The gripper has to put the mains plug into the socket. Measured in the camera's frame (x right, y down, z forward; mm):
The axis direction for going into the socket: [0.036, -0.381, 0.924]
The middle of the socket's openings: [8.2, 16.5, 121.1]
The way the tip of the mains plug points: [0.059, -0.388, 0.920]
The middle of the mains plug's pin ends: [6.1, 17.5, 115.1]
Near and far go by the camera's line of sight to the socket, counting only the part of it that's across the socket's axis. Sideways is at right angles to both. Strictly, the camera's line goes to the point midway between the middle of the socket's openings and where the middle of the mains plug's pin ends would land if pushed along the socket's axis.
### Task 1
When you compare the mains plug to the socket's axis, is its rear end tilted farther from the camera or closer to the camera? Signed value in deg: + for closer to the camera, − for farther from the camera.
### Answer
0

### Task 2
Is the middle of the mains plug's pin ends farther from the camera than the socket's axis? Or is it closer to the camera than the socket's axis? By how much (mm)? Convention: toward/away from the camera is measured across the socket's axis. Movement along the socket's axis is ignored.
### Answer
closer, 1 mm

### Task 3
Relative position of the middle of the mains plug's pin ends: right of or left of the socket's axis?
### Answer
left

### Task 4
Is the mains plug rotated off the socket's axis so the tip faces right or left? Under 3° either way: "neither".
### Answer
neither
